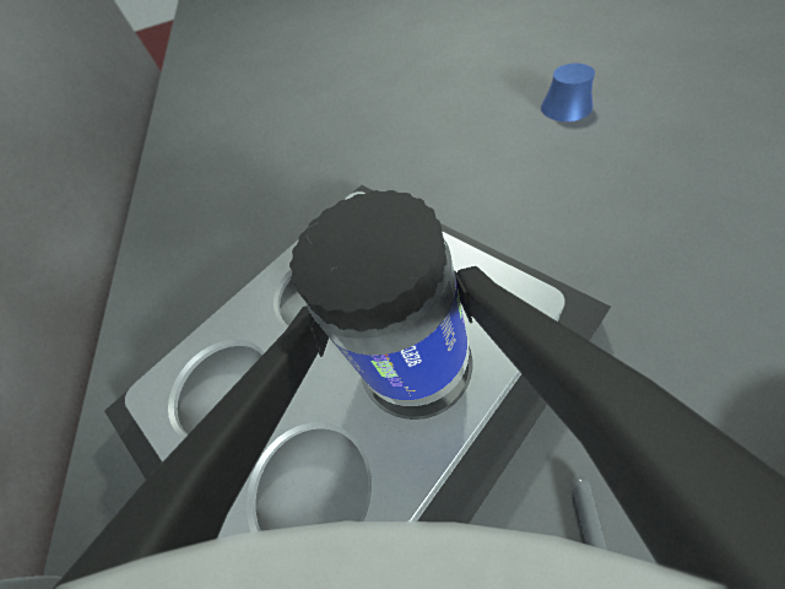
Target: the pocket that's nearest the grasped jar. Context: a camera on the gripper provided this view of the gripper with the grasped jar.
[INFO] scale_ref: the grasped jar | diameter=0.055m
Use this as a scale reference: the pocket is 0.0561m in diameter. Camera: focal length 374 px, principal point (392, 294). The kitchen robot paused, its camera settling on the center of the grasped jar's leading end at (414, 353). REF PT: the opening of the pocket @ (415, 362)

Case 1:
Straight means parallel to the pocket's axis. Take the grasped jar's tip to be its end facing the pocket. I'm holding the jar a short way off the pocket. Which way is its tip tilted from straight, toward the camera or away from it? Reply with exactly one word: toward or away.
toward
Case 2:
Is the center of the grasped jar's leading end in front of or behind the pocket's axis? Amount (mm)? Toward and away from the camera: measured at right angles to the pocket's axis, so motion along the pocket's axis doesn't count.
In front, 0.5 mm
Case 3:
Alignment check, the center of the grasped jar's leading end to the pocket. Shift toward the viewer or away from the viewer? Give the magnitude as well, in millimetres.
Away, 0.5 mm
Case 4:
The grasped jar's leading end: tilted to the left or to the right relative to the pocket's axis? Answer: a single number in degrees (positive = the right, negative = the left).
4
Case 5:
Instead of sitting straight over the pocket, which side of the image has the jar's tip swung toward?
Right
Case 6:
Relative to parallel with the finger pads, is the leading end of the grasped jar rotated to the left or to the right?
Right
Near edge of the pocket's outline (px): (429, 413)
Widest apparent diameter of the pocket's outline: 105 px
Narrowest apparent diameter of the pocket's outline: 98 px
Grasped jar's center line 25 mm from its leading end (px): (403, 330)
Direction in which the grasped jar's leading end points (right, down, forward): [0.25, 0.56, 0.79]
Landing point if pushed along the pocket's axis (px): (416, 362)
